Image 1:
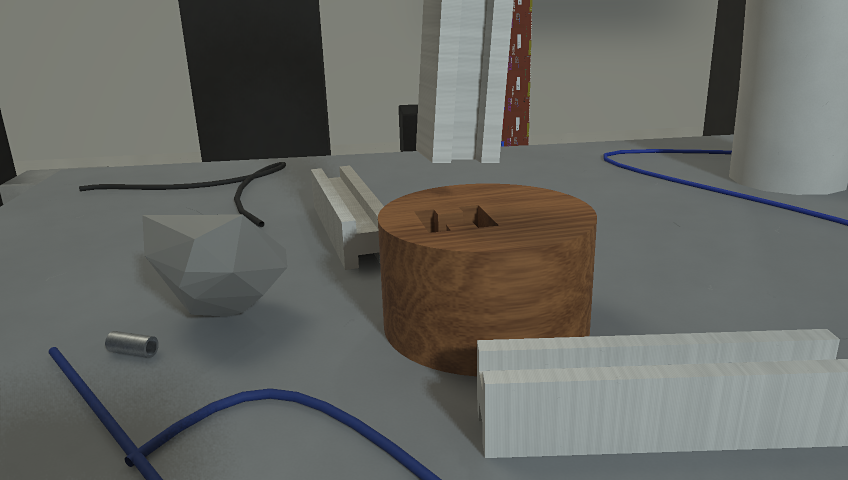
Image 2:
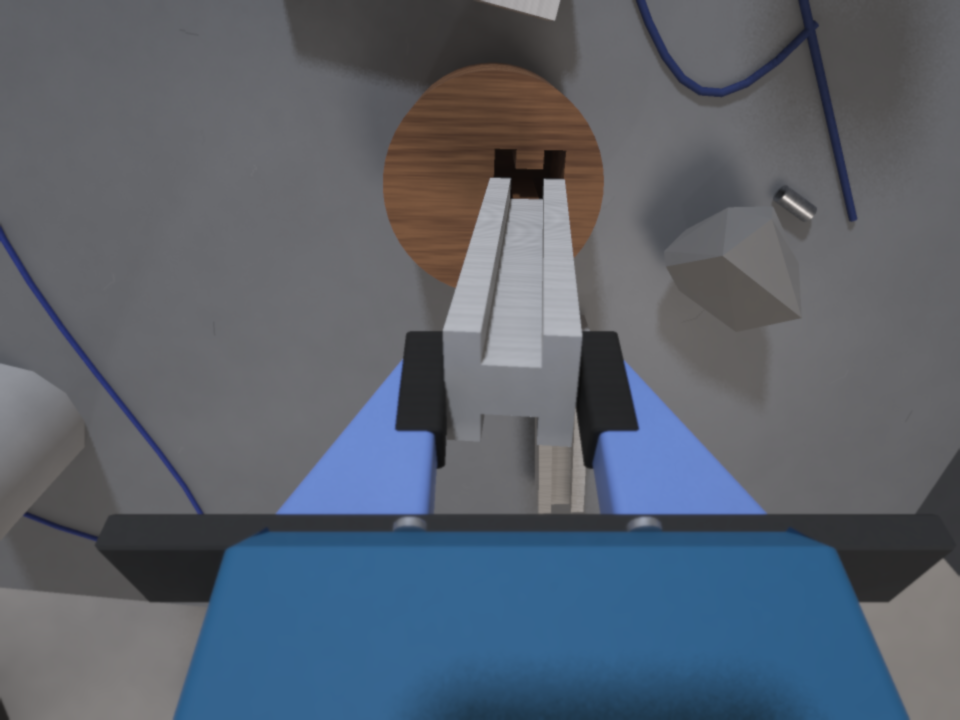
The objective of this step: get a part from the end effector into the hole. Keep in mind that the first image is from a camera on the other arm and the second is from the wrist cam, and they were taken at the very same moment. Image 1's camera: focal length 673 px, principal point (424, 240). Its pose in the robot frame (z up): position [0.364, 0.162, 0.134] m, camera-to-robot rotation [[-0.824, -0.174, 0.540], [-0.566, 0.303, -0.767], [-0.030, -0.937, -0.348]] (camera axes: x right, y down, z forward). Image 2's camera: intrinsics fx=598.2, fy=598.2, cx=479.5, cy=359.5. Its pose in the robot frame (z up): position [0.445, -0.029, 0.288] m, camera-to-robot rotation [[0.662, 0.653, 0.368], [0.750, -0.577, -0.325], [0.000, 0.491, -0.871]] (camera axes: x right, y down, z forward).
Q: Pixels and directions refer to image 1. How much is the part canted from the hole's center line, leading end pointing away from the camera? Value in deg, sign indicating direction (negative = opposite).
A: -3
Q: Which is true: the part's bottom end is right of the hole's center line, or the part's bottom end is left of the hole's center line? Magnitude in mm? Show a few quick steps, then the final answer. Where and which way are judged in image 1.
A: Leading end at (456, 156), hole at (454, 218)
Gap along the axis ≈ 23.7 mm
Pushed straight in, it lands at (456, 213)
Its miss has a component of 2.1 px right
Scale that way ≈ 2.5 px/mm
Offset = 2.1 / 2.5 = 0.8 mm
Answer: right, 0.8 mm
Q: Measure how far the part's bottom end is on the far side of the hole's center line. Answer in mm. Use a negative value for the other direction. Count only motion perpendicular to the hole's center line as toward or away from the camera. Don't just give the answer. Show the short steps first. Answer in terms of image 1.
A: Image 1: leading end at (456, 156), hole at (454, 218)
Image 2: leading end at (525, 215), hole at (528, 185)
Let g be the gap along the axis, d the offset away from image 1's camera, and s the offset to the right in image 1
s ≈ 0.8 mm
In image 1 it looks 24.2 mm out along the axis: 0.95 g + 0.32 d = 24.2
In image 2 it looks 9.6 mm out along the axis: 0.24 g + 0.79 d - 0.56 s = 9.6
Solving: g = 23.6 mm, d = 5.5 mm
Answer: 5.5
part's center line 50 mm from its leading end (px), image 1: (465, 22)
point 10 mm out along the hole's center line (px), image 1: (454, 193)
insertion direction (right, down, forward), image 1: [0.03, 0.94, 0.35]
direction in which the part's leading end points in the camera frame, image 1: [-0.05, 0.95, 0.30]
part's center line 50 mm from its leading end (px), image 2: (521, 267)
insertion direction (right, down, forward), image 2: [0.00, -0.49, 0.87]
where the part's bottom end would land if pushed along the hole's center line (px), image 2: (521, 198)
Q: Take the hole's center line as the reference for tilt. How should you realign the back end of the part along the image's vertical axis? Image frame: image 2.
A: Tilt it up
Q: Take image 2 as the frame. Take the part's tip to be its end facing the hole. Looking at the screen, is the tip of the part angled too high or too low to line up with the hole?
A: Too high
